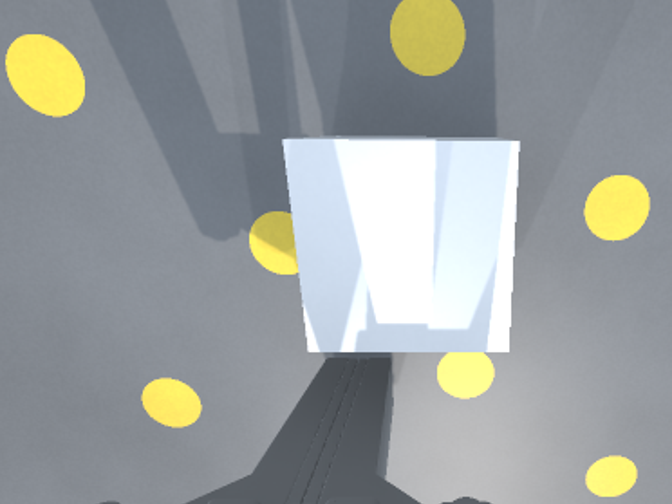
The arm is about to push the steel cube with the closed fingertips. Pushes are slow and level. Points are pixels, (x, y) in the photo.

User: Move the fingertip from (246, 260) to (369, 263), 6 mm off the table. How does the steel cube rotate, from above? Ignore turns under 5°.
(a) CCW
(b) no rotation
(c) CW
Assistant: a
